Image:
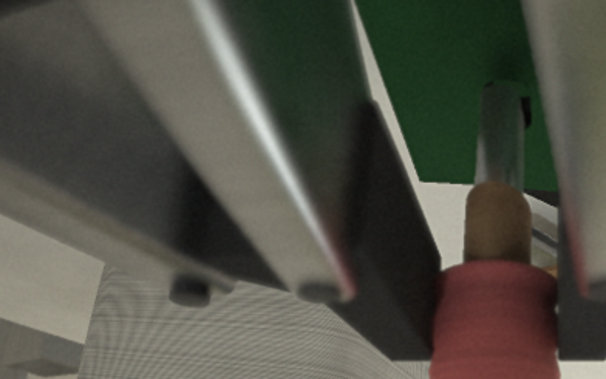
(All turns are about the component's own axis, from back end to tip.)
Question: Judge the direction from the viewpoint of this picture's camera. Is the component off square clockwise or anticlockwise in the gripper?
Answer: Anticlockwise

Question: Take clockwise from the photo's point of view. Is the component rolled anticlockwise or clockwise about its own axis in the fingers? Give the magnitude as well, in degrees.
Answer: Anticlockwise, 3°

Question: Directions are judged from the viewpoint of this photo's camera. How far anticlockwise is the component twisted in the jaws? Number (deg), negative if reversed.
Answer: 3
